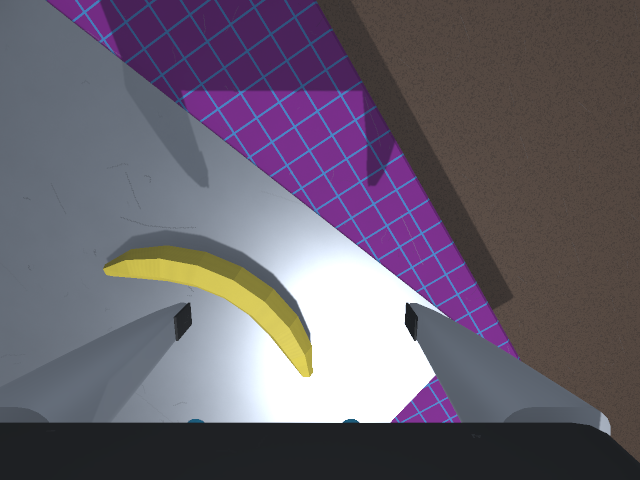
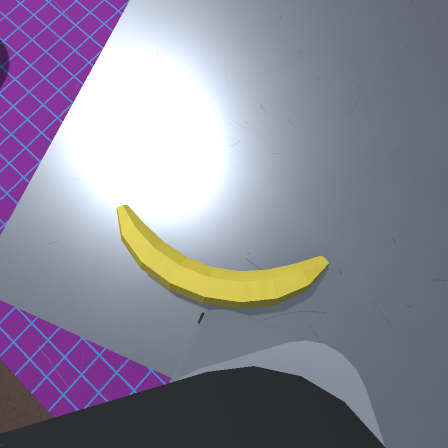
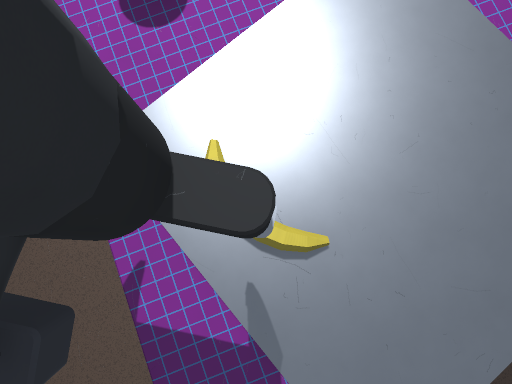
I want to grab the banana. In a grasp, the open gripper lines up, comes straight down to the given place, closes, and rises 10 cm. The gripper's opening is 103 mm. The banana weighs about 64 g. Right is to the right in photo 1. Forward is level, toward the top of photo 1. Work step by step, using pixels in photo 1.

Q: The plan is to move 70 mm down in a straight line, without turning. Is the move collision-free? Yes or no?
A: Path of the gripper's tip: (298, 313) to (304, 270)
Height above the table: 86 mm to 16 mm
After 63 mm, a finger hits the banana at (227, 281).
Answer: No
